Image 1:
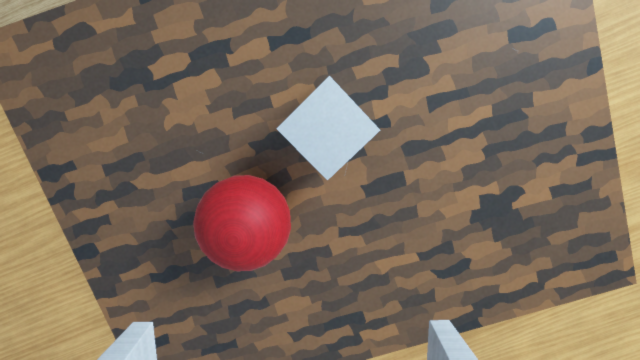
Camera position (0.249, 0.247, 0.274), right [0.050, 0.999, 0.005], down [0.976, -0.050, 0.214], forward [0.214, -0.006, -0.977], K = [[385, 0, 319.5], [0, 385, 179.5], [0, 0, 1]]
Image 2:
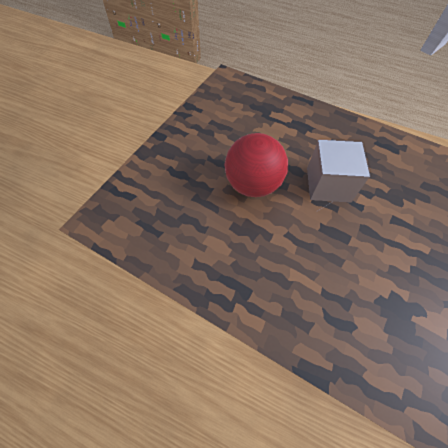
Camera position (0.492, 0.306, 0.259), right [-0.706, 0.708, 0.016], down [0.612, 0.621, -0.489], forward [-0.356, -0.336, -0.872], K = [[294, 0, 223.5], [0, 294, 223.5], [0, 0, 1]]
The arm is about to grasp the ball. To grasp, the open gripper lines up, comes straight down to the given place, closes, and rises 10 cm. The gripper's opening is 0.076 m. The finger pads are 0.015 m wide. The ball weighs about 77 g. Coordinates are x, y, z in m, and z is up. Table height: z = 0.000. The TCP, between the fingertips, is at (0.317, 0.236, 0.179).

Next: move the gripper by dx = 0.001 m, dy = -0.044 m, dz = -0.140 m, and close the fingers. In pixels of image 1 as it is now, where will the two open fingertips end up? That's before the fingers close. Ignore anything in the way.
(178, 210) and (297, 210)

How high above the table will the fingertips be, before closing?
0.039 m

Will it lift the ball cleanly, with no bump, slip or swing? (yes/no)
yes
